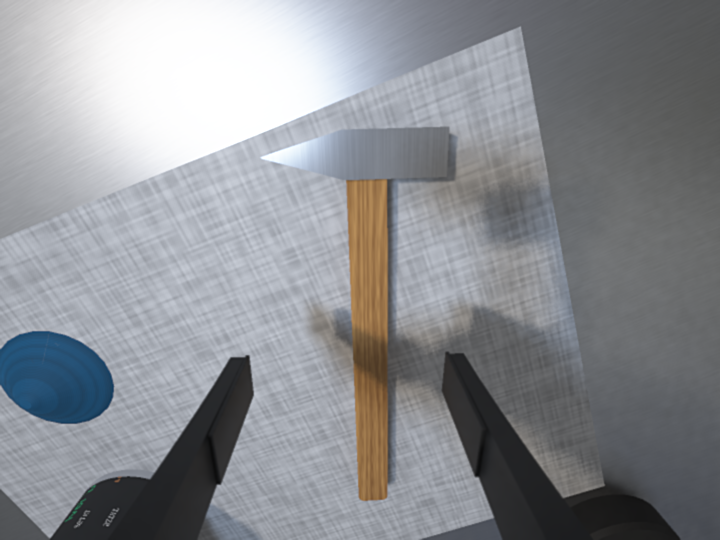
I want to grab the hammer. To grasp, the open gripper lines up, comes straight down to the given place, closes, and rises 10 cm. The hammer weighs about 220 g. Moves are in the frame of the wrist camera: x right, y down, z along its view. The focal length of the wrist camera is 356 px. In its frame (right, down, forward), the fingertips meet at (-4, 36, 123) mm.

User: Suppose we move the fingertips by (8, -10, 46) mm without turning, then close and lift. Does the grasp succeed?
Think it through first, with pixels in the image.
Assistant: Open fingertips: (299, 324) and (438, 322)
Their height above the table: 25 mm
Way in: clear.
Between the pads: nothing. They close 10 mm short of it.
Answer: No.

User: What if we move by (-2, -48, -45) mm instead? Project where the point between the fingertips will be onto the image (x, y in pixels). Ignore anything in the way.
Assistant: (334, 214)

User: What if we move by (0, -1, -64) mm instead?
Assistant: (335, 478)

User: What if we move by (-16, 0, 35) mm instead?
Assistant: (315, 350)

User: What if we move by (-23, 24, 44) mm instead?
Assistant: (302, 397)

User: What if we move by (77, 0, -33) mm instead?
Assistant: (648, 411)

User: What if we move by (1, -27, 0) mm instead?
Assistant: (351, 294)

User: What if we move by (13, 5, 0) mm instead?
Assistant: (385, 387)
